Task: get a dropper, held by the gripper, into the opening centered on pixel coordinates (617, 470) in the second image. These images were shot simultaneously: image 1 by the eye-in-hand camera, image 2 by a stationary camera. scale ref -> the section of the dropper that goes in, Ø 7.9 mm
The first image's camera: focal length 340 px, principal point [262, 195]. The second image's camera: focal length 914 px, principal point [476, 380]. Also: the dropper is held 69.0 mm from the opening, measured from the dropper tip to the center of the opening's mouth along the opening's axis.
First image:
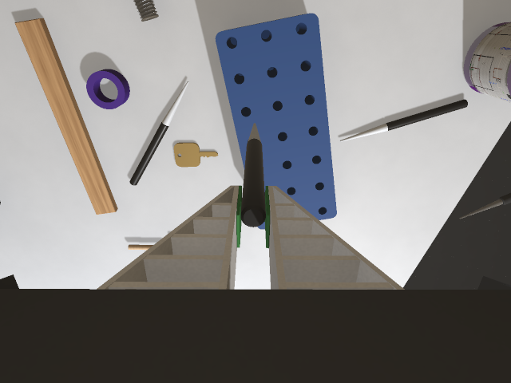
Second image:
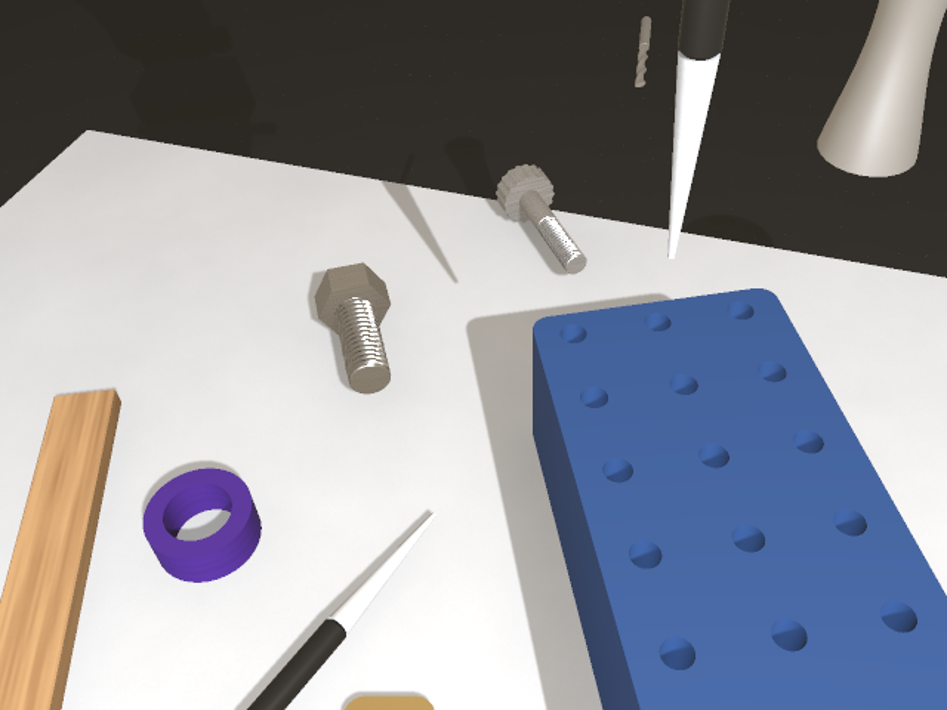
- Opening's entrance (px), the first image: [246, 111]
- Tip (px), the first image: [254, 124]
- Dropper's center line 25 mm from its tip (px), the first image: [254, 134]
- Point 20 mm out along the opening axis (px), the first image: [245, 117]
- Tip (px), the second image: [671, 257]
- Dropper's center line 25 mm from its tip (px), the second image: [684, 160]
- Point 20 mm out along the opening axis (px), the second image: [623, 423]
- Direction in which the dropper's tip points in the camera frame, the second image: [0.04, 0.70, 0.71]
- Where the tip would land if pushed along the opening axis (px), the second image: [642, 447]
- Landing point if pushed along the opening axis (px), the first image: [254, 102]

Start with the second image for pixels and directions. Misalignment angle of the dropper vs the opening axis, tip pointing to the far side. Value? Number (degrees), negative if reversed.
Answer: -1.7

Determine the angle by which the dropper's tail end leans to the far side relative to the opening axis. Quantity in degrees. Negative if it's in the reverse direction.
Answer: 1.7

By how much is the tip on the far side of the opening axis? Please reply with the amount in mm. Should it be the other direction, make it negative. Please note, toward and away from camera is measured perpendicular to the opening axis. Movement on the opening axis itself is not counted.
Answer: 9.4

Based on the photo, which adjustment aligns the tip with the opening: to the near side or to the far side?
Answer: Near side
